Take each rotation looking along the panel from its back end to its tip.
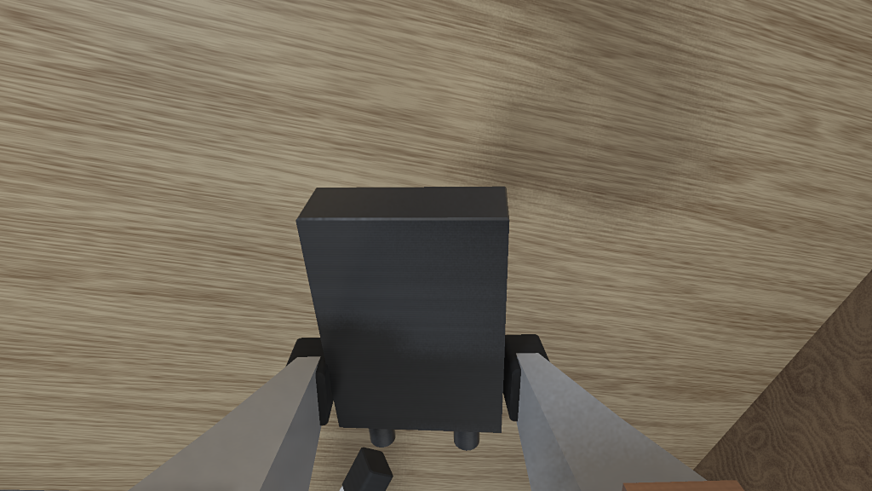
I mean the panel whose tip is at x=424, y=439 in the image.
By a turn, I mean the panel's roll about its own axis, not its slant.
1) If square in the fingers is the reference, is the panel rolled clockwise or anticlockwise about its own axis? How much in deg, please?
Clockwise, 6°

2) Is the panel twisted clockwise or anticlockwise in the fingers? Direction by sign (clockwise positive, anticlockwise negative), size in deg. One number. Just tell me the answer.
+6
